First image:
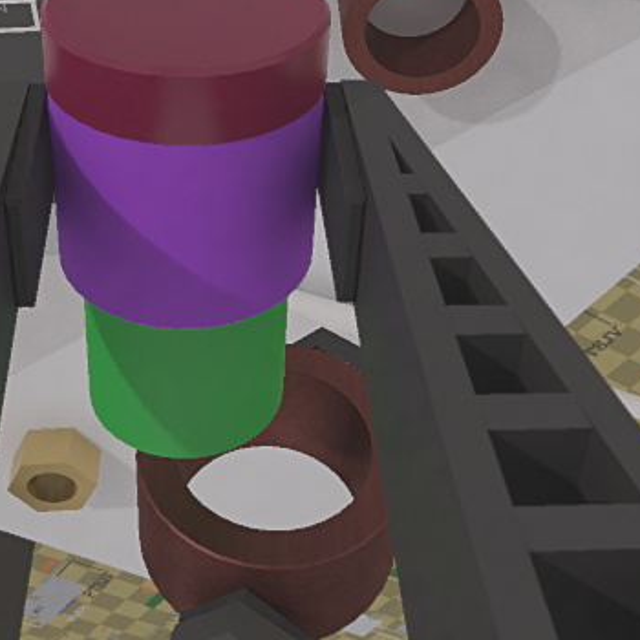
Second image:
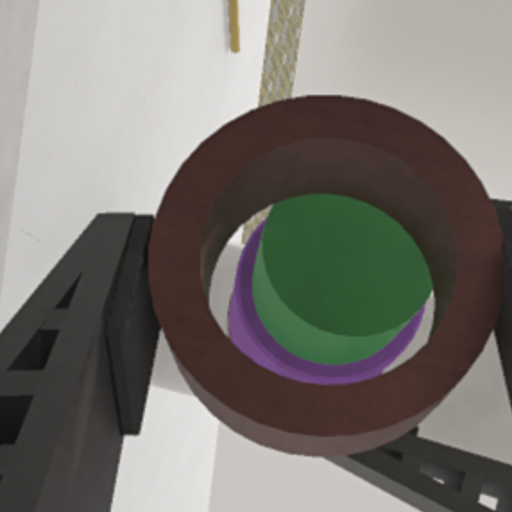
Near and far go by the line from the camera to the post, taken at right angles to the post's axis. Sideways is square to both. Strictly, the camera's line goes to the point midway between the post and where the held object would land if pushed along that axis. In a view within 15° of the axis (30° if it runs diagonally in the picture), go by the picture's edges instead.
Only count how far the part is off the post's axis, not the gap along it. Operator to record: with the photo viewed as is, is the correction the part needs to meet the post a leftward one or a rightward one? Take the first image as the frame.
Leftward

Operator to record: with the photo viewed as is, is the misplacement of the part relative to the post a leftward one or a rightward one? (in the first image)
Rightward

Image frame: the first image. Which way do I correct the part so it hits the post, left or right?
left

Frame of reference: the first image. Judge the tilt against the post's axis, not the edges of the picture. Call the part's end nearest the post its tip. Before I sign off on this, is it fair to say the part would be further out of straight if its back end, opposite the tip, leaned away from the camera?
Yes

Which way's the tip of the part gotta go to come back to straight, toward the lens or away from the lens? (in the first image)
Away

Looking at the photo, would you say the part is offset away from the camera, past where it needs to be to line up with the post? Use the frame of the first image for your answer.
Yes
